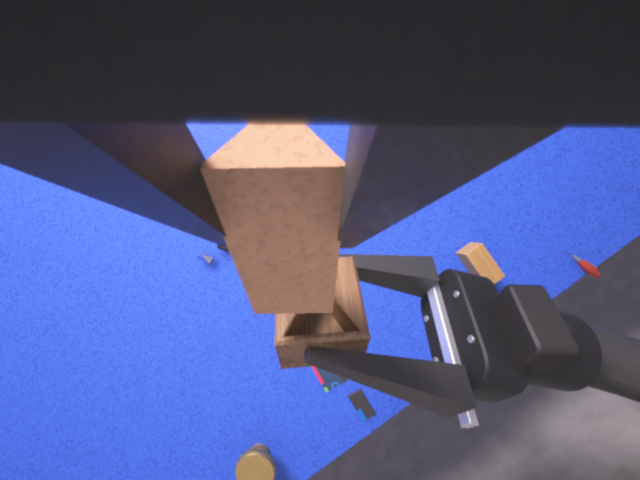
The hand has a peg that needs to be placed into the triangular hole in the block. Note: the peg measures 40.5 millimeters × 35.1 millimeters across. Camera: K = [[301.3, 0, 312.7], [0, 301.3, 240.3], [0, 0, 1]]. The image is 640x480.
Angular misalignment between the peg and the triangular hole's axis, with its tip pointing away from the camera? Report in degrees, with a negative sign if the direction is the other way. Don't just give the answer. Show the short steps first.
If it were straight, the peg would be seen about 31° from end-on
It's seen about 27° from end-on
Its back end leans 31 - 27 = 4° closer to the camera, so its tip points farther from the camera
Final answer: 4

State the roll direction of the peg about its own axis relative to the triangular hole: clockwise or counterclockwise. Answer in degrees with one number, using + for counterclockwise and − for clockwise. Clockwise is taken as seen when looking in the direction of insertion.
-3

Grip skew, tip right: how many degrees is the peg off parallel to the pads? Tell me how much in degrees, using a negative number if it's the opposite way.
0

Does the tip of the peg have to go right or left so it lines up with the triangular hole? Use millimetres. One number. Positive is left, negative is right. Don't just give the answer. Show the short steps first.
Tip at [294, 293], triangular hole at [320, 312]
Gap along the axis ≈ 25.8 mm
Pushed straight in, it lands at [296, 314]
Its miss has a component of 23.9 px left
Scale that way ≈ 1.64 px/mm
Offset = 23.9 / 1.64 = 14.6 mm
Final answer: -14.6
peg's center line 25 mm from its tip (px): [291, 268]
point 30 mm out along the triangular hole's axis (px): [321, 286]
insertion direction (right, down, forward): [0.01, 0.64, 0.76]
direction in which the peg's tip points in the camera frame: [0.01, 0.60, 0.80]
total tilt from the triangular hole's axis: 3°
